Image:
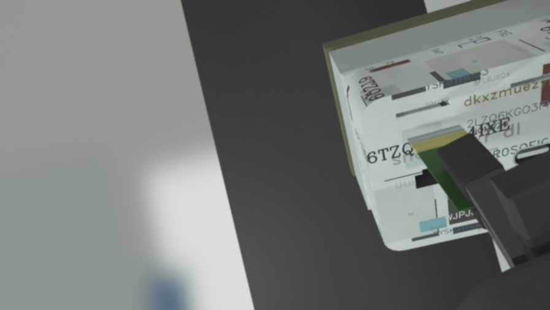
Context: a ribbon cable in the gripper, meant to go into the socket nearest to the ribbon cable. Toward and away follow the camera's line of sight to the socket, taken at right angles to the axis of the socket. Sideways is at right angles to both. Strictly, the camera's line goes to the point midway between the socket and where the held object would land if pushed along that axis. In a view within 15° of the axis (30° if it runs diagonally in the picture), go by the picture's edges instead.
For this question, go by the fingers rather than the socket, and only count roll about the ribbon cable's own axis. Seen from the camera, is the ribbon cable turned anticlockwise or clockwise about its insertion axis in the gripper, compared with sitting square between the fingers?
Clockwise
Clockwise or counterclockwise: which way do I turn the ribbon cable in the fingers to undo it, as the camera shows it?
counterclockwise
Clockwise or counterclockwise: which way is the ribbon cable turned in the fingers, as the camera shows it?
clockwise
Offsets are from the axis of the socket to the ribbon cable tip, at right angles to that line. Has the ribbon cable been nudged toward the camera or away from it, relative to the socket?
Away from it
